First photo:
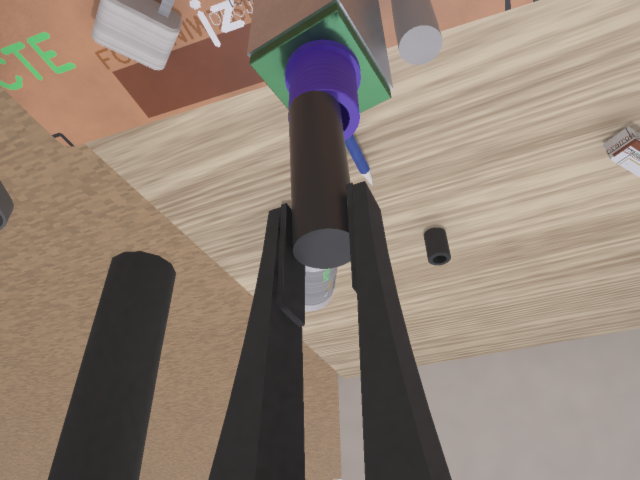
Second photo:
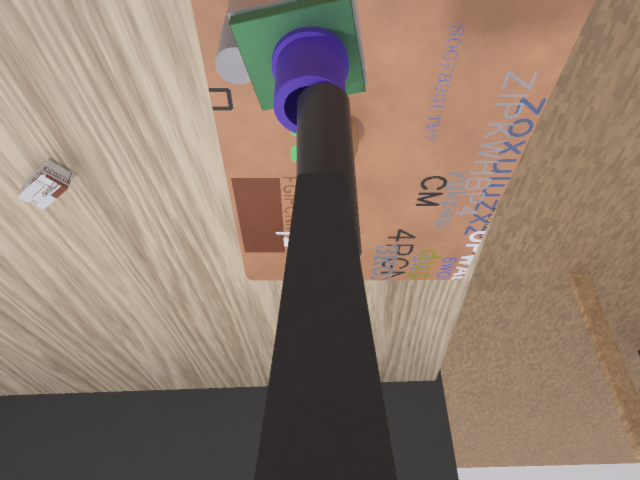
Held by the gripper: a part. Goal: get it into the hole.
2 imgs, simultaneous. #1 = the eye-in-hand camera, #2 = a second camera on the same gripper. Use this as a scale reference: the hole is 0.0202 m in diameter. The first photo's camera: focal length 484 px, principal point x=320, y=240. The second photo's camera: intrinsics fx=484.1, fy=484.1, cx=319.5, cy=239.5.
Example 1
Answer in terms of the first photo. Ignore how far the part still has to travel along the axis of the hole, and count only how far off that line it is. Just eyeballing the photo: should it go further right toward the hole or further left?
It should go further right.
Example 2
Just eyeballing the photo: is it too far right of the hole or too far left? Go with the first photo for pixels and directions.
It's too far left.
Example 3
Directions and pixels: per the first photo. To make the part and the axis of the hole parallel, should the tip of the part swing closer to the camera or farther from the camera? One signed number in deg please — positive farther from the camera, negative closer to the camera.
-1
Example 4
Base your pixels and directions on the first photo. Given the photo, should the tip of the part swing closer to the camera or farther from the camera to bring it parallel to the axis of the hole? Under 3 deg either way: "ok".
ok
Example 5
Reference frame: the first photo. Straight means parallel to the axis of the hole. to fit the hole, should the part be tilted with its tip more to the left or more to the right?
right
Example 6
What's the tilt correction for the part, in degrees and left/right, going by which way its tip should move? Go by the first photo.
3° right
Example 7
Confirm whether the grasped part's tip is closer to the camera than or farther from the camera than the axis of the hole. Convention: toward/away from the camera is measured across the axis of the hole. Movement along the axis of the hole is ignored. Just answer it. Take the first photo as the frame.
Closer
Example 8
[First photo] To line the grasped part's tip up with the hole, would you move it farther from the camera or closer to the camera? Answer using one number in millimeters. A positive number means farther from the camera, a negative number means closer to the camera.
4.0
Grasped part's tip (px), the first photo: x=314, y=112
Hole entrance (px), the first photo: x=324, y=119
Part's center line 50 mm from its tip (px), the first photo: x=322, y=210
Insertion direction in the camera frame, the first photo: [-0.01, -0.80, 0.60]
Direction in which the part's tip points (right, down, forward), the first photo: [-0.06, -0.79, 0.62]
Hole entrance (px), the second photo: x=310, y=108
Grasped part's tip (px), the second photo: x=323, y=104
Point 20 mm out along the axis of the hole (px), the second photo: x=310, y=144
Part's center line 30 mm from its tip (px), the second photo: x=325, y=164
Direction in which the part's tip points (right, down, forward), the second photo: [-0.02, -0.83, 0.55]
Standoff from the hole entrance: 0.7 mm
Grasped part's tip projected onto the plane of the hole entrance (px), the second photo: x=323, y=103
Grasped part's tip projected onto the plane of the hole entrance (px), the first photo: x=314, y=111
